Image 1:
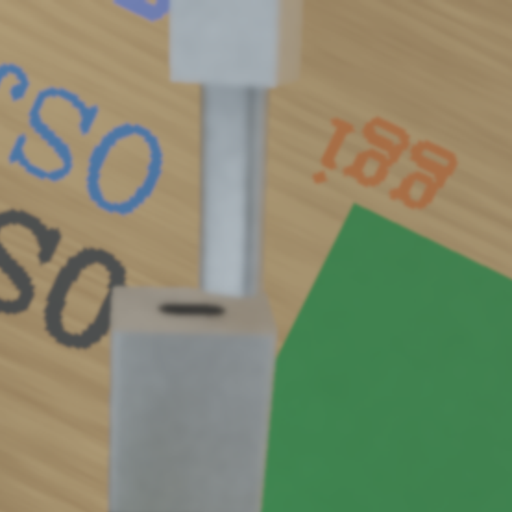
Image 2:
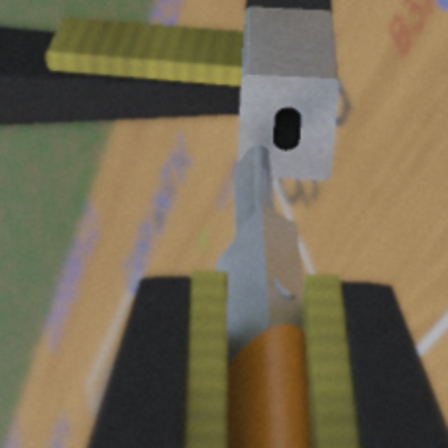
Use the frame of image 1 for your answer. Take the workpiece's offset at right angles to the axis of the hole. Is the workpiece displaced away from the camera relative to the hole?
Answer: No
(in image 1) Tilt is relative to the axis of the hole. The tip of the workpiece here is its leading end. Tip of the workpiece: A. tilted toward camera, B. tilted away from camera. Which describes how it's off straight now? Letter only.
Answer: A
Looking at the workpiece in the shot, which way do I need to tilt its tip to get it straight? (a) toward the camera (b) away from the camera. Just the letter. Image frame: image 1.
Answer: b
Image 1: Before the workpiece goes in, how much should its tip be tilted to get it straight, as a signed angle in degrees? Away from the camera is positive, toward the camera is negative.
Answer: +2°
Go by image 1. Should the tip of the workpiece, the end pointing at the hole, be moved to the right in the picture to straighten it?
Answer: No
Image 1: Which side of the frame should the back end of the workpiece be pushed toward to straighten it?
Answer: Right
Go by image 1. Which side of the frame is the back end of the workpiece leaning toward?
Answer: Left
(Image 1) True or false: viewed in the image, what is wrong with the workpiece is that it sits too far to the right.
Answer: True
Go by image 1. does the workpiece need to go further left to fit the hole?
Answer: yes
